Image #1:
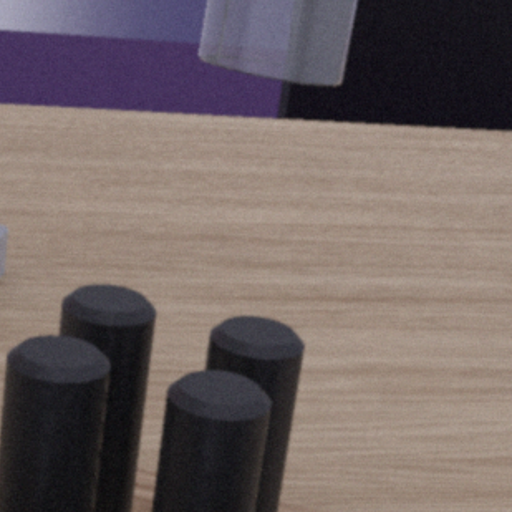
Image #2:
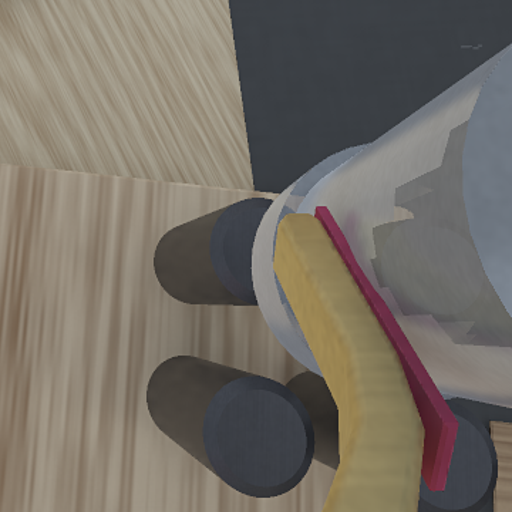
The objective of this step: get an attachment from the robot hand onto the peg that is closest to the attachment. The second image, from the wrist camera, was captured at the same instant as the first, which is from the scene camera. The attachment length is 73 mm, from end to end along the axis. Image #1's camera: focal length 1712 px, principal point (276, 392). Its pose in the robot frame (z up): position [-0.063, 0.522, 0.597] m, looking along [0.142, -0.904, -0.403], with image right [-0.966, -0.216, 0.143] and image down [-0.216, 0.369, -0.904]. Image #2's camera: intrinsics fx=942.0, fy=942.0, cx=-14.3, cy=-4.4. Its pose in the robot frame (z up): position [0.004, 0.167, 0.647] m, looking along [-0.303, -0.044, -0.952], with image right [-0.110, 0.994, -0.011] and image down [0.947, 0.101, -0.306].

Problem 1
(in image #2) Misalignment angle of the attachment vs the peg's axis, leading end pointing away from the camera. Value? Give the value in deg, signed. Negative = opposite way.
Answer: 7
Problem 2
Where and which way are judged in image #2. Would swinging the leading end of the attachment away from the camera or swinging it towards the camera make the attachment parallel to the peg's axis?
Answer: Towards
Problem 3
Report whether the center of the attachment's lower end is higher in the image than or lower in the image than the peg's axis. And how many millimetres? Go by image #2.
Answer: Lower, 5.0 mm
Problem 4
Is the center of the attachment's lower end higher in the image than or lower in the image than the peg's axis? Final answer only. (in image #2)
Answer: Lower
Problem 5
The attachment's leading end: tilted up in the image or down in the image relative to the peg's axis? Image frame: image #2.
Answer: Down
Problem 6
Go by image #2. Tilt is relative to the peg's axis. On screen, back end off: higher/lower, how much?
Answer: Higher, 2°
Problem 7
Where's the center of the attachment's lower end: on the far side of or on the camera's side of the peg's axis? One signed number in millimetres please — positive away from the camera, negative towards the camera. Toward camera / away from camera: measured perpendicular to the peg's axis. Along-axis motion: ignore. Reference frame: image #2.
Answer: -2.8
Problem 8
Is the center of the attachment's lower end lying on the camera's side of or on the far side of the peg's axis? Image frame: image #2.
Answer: Camera's side
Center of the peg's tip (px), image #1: (258, 330)
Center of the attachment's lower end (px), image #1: (270, 69)
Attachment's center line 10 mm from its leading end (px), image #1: (279, 16)
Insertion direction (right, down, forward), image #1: [-0.14, 0.90, 0.40]
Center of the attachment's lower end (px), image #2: (361, 274)
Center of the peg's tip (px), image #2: (265, 250)
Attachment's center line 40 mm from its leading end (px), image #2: (476, 251)
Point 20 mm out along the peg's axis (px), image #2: (299, 244)
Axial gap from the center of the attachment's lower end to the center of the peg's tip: 51.0 mm
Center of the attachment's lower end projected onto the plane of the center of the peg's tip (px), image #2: (255, 281)
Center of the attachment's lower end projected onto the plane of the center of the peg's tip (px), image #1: (233, 321)
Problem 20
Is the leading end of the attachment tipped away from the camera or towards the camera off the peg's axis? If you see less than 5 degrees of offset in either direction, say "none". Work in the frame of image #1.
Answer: Towards
